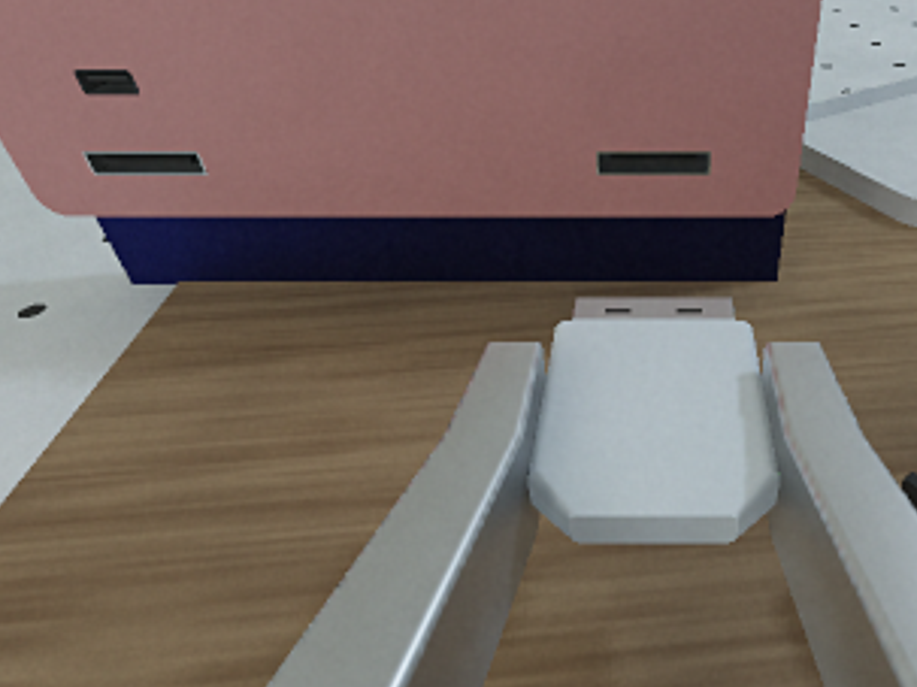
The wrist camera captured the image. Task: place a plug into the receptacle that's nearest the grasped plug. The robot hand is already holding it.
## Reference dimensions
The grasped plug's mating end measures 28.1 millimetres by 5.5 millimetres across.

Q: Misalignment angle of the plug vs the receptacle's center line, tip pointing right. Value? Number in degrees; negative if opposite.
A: 0

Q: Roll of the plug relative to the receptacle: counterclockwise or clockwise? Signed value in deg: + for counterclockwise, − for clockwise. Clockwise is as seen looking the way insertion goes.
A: 0

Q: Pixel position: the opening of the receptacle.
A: [653, 163]

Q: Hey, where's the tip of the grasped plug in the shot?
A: [653, 309]

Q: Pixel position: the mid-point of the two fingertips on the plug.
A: [653, 394]

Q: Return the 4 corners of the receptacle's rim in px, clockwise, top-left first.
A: [597, 152], [709, 152], [708, 173], [598, 173]

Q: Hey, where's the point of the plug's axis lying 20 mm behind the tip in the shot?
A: [653, 385]

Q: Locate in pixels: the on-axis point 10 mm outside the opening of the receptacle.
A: [653, 181]

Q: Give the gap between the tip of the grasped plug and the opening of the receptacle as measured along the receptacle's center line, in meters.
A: 0.062

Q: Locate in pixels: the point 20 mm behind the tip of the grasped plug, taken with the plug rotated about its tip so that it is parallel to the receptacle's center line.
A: [653, 385]

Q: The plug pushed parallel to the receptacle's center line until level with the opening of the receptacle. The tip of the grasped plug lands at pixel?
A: [653, 163]
